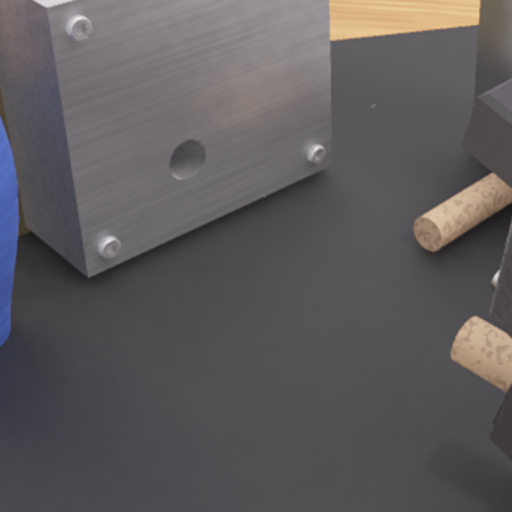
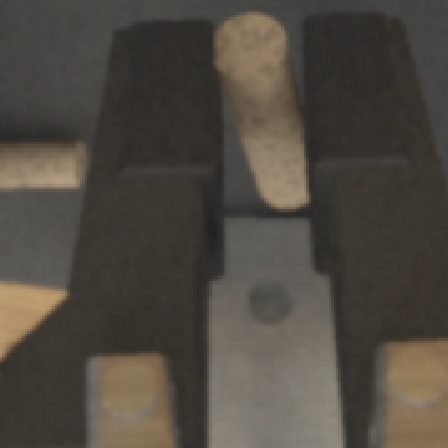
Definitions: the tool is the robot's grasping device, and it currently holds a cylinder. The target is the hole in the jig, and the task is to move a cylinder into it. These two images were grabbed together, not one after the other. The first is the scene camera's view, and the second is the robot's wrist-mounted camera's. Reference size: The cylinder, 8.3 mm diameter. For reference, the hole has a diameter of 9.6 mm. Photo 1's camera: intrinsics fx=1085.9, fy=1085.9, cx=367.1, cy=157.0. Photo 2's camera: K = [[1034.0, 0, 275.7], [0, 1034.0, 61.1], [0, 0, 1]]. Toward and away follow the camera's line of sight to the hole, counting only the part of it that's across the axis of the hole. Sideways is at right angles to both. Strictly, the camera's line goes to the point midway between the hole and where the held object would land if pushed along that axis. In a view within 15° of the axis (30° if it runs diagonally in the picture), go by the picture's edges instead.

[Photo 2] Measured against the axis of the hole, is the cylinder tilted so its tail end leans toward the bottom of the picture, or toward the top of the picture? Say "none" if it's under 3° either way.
up
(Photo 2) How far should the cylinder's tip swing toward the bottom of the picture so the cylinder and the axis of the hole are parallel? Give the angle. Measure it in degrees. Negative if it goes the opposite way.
-5.8
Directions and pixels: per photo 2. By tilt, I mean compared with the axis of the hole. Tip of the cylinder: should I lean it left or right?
Left.
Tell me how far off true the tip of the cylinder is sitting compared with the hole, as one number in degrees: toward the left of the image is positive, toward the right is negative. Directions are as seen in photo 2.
-7.8°
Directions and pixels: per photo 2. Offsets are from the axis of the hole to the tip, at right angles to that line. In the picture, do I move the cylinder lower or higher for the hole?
Move it higher in the picture.
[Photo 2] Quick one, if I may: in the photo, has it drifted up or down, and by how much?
Down, 2.0 mm
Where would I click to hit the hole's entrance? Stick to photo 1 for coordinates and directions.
(187, 159)
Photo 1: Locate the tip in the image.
(465, 338)
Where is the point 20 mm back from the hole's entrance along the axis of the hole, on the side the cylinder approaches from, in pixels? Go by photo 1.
(243, 194)
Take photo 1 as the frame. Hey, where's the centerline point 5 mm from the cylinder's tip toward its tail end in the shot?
(490, 352)
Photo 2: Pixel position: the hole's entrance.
(270, 302)
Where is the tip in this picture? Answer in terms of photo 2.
(288, 179)
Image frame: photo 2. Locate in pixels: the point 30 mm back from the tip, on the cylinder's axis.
(254, 67)
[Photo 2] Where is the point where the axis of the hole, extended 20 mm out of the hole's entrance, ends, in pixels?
(270, 279)
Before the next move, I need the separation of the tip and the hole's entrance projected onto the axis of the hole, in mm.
84.3 mm
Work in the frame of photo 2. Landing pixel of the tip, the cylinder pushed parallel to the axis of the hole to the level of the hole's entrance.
(283, 311)
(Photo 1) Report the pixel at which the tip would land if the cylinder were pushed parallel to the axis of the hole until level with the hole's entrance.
(176, 156)
